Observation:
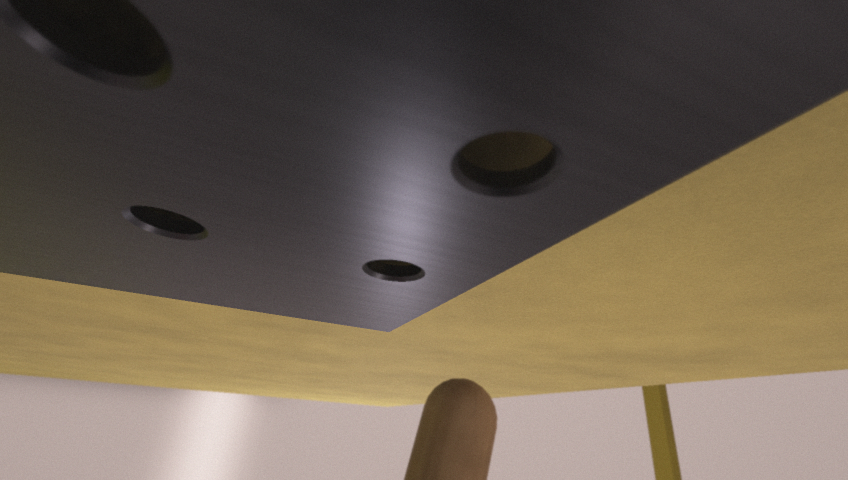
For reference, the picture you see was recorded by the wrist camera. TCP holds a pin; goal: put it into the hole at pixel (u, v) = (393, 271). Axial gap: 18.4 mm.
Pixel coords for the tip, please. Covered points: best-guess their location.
[468, 380]

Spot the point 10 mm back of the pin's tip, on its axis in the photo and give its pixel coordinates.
[449, 462]

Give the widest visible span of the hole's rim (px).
55

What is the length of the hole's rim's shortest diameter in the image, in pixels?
19

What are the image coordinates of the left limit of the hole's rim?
[366, 269]

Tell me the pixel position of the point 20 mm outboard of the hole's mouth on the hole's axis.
[380, 391]

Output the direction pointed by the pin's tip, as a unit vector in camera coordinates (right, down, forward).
[0.28, -0.85, 0.44]

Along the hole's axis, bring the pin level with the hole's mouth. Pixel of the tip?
[471, 254]

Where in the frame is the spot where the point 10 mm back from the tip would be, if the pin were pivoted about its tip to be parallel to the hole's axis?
[466, 465]

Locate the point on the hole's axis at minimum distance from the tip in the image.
[381, 380]

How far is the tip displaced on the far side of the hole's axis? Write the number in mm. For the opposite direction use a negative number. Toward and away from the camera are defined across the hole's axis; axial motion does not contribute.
-10.4

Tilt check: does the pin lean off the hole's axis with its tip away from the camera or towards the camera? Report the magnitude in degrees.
2.8° away

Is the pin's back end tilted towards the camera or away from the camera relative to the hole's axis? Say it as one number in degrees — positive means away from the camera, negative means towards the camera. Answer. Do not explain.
-2.8

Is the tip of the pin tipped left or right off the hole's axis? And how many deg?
12.4° right

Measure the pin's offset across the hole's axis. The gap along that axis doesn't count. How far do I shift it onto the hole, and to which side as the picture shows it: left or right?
12.6 mm to the left

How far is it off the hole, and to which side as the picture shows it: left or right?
12.6 mm to the right
